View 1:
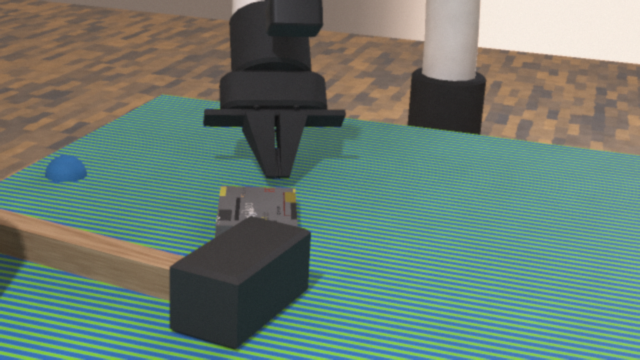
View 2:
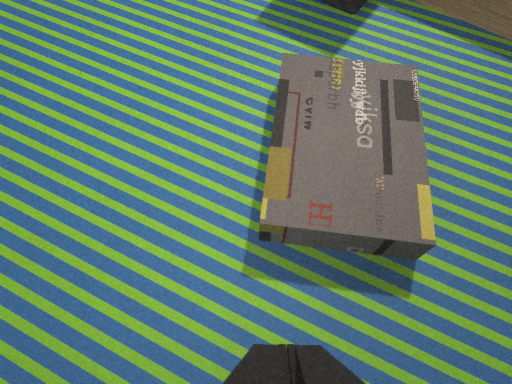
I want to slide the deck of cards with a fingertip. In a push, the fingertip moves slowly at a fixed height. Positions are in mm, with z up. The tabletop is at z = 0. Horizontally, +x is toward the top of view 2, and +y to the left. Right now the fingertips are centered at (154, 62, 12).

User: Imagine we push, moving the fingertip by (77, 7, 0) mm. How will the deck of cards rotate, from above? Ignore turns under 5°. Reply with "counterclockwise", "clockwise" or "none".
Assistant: clockwise

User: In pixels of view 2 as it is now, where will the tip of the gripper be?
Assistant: (262, 144)

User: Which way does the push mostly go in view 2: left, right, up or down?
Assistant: up

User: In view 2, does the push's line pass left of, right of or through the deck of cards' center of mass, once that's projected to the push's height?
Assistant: Left of it

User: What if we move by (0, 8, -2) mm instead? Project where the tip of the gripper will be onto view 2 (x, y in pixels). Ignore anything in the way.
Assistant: (261, 352)

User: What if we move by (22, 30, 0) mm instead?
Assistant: (193, 279)

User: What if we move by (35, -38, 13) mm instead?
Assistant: (406, 228)

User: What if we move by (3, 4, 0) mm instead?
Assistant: (271, 340)

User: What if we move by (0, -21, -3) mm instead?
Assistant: (353, 351)
